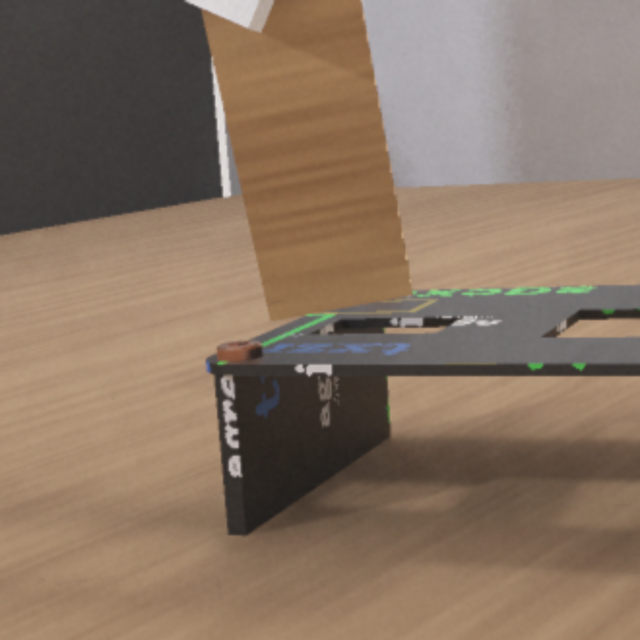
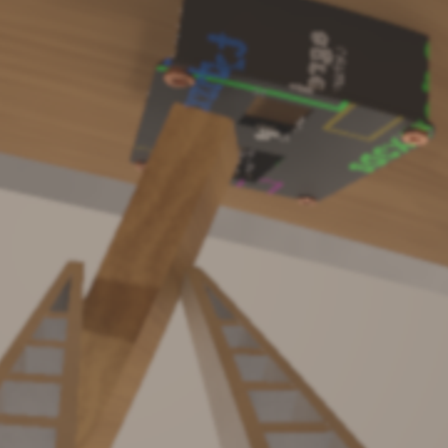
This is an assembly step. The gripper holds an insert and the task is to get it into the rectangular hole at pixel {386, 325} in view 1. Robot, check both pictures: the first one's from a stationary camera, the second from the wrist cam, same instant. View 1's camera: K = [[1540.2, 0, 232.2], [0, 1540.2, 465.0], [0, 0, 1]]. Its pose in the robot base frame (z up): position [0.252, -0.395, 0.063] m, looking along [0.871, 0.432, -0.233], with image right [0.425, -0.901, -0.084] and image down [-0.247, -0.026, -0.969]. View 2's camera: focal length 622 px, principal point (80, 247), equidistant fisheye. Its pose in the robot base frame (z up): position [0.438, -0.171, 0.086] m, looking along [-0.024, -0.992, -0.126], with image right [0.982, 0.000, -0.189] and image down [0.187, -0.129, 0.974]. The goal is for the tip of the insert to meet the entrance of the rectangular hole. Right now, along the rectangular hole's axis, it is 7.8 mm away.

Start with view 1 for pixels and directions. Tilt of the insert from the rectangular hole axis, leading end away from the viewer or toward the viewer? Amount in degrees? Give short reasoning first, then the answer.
If it were straight, the insert would be seen about 83° from end-on
It's seen about 70° from end-on
Its rear end leans 83 - 70 = 13° toward the viewer, so its leading end points away from the viewer
Answer: Away, 13 deg
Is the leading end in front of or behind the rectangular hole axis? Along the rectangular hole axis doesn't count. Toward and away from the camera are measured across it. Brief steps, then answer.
View 1: leading end at (340, 291), rectangular hole at (386, 325)
View 2: leading end at (208, 131), rectangular hole at (274, 117)
Let g be the gap along the axis, d the offset away from view 1's camera, and s the offset to the right in view 1
s ≈ -6.5 mm
In view 1 it looks 5.4 mm out along the axis: 0.99 g + 0.15 d = 5.4
In view 2 it looks -15.4 mm across the axis (right is positive): 0.99 d + 0.11 s = -15.4
Solving: g = 7.7 mm, d = -14.8 mm
Answer: In front
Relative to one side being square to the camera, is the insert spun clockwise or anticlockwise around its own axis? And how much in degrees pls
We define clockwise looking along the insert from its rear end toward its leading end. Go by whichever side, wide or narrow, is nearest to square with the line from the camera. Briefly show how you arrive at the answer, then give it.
Across its leading end, its midline runs from (272, 304) to (410, 278)
Square to the camera, that would run from (272, 305) to (410, 276)
So it's rolled about 3° clockwise
Answer: Clockwise, 3 deg
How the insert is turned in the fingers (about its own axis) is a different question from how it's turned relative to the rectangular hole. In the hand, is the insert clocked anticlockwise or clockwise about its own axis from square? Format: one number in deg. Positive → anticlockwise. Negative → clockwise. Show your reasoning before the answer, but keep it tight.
Across its leading end, its midline runs from (272, 304) to (410, 278)
Square in the fingers, that would run from (276, 295) to (407, 286)
So it's rolled about 20° anticlockwise
Answer: +20
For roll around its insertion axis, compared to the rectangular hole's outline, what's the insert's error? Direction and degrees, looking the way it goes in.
Counterclockwise 20°
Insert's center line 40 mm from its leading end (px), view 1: (285, 14)
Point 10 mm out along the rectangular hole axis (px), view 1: (382, 261)
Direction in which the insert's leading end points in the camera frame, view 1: [0.21, 0.88, 0.42]
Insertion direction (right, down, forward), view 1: [0.08, 0.97, 0.23]
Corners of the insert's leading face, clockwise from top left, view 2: (174, 102), (232, 119), (239, 158), (187, 141)
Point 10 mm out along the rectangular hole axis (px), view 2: (269, 154)
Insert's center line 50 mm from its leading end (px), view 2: (124, 322)
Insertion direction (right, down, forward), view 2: [0.19, -0.97, 0.13]
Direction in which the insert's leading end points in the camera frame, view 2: [0.42, -0.89, 0.15]
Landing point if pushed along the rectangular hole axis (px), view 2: (212, 101)
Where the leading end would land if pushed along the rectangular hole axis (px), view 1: (344, 344)
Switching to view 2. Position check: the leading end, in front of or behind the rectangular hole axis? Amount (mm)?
In front, 4.1 mm
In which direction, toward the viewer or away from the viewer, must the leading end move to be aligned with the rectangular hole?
Away
